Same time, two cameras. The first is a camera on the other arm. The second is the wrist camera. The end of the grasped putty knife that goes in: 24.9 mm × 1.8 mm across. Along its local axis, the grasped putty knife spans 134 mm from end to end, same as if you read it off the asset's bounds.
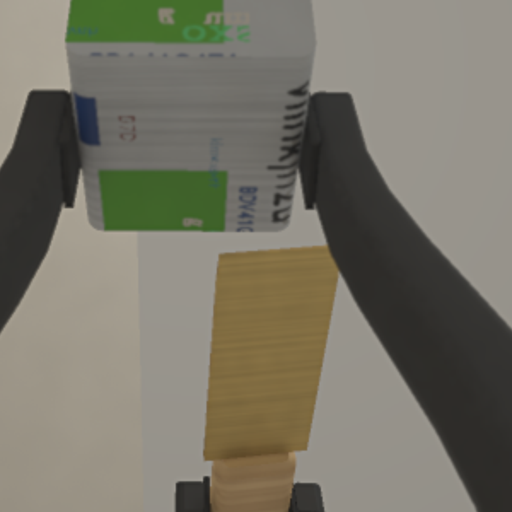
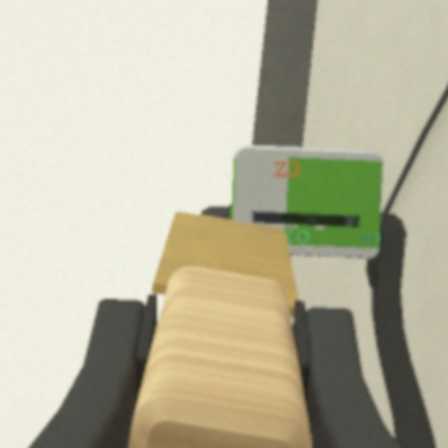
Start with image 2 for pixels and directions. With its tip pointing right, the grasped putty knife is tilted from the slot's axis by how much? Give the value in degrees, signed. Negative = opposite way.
-1.0
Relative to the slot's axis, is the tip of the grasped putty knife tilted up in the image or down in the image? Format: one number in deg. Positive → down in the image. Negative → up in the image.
-11.1
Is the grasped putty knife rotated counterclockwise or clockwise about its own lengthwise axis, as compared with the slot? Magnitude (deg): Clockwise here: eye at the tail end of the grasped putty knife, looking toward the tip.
7.6 deg clockwise
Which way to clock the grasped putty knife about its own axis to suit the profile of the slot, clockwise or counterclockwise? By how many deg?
7.6 deg counterclockwise
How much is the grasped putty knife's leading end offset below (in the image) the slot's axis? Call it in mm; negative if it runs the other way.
1
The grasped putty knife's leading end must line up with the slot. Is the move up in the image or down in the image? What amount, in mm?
1 mm up
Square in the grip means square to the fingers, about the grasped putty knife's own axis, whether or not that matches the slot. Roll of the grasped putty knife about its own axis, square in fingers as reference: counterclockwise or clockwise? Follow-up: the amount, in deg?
7.6 deg clockwise
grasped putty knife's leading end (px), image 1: (280, 250)
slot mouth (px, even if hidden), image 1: (189, 192)
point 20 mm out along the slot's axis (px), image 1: (188, 251)
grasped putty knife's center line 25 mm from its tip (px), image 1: (270, 332)
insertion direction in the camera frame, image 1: [0.02, -0.68, -0.73]
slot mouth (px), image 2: (305, 219)
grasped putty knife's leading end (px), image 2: (229, 221)
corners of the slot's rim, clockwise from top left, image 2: (252, 210), (360, 215), (359, 227), (251, 222)
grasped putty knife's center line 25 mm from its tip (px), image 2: (228, 244)
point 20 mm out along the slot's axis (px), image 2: (309, 218)
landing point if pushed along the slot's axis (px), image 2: (231, 221)
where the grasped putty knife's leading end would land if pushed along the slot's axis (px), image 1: (287, 199)
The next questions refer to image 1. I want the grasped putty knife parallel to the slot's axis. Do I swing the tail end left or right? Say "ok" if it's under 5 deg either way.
ok
